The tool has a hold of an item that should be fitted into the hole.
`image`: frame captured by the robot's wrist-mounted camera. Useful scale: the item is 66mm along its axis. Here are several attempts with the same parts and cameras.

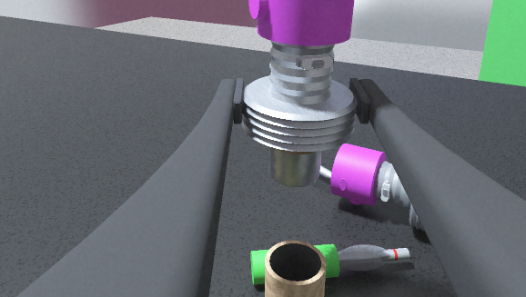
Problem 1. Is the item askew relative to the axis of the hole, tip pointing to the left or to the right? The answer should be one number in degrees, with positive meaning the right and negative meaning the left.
-2

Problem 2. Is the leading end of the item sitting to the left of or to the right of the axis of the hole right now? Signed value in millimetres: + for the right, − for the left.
-1

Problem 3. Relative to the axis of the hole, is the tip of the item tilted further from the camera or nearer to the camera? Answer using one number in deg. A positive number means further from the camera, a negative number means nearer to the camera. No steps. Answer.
2

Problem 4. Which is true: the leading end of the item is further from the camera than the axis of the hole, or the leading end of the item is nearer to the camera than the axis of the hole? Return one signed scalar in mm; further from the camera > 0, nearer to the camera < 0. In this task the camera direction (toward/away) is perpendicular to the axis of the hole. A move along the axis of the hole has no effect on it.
10

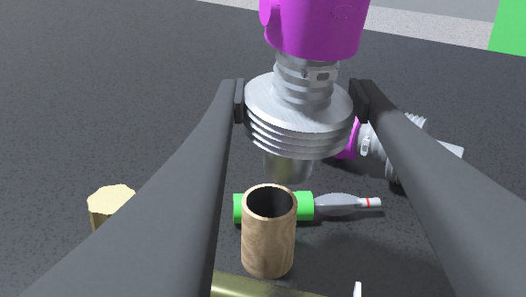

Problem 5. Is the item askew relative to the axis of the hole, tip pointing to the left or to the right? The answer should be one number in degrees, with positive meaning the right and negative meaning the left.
-5

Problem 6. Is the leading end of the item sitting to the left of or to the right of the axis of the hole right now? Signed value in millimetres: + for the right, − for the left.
5

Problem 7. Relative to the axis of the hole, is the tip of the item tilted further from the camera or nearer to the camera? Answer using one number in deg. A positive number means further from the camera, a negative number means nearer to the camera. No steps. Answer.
5

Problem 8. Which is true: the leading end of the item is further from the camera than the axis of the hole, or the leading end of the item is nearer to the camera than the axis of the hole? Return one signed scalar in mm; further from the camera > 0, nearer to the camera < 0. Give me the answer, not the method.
-1

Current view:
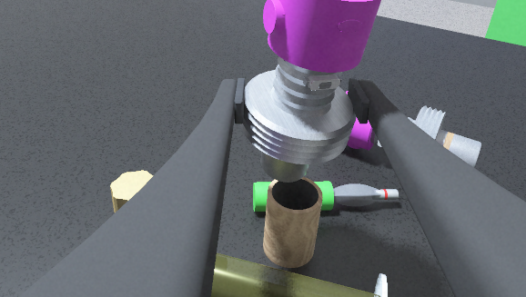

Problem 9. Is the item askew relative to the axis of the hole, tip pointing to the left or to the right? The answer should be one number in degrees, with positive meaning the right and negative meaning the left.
-6

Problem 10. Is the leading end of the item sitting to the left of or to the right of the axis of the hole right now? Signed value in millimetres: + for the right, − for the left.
-5

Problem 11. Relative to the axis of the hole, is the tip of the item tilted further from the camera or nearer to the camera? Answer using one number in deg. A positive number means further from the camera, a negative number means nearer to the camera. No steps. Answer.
7

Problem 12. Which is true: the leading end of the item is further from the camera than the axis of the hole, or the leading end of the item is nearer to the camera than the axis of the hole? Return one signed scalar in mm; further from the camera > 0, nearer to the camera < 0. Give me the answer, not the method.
-1

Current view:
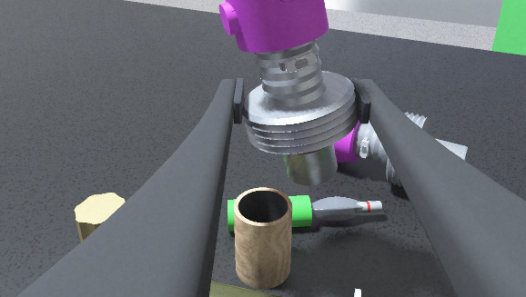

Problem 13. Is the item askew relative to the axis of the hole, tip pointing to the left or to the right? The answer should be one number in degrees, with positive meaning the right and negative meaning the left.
13

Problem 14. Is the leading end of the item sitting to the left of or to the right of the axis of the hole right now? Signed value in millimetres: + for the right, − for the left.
16

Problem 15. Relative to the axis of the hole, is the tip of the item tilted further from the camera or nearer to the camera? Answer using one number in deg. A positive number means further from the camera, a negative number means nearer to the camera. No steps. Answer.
1

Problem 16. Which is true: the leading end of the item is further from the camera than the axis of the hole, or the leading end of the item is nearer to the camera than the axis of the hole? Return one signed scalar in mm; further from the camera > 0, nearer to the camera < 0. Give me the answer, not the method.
3

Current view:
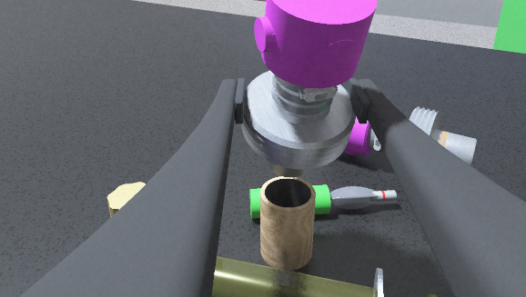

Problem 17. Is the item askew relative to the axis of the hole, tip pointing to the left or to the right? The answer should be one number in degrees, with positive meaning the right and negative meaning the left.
-6

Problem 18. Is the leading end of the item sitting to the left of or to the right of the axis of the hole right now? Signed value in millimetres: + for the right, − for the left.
0

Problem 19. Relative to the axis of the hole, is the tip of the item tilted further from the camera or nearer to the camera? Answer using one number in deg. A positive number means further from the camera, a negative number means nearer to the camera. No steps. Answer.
20

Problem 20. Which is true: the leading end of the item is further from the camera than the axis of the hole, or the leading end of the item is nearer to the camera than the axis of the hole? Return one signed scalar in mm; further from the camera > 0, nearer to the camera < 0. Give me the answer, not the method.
2

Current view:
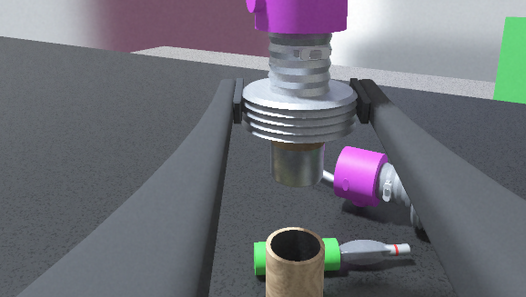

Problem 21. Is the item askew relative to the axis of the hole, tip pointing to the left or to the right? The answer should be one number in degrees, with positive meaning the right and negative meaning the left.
0

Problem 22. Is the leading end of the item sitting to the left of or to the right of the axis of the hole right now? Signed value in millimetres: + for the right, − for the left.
0

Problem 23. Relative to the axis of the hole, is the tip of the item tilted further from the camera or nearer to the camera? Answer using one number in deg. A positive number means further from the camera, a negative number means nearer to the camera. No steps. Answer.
0

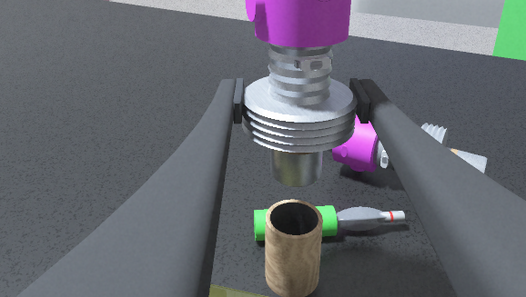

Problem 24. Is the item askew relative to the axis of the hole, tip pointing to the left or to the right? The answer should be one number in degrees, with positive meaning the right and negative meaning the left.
0

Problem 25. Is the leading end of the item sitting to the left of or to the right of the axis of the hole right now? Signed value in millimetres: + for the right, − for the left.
0

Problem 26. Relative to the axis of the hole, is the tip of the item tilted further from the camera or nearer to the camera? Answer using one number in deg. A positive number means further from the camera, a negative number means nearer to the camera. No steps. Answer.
0

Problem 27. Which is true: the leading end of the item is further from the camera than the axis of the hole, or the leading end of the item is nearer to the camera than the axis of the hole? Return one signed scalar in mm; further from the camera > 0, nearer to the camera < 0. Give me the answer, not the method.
0

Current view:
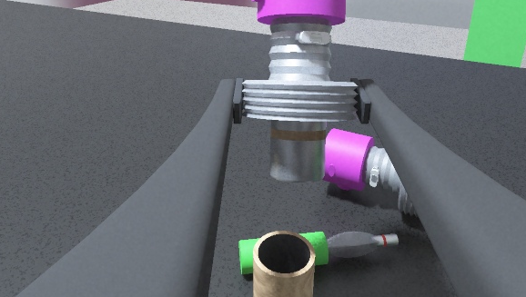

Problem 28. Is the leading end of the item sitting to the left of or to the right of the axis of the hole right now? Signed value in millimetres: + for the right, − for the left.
3

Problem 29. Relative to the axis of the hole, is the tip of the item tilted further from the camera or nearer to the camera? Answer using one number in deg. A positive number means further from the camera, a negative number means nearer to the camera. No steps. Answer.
-22

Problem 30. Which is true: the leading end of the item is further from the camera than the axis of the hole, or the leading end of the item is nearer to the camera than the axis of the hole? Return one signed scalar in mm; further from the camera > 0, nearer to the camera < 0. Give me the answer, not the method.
4
